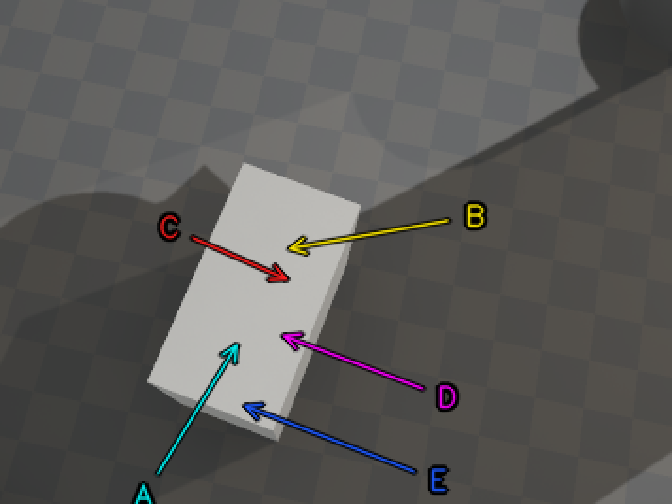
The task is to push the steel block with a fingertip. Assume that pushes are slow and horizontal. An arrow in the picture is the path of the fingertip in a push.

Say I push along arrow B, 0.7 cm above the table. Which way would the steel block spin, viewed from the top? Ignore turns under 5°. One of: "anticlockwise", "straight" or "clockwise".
anticlockwise

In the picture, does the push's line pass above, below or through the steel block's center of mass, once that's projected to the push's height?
Above it

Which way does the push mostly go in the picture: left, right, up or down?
left

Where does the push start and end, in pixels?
From [448, 220] to [290, 248]
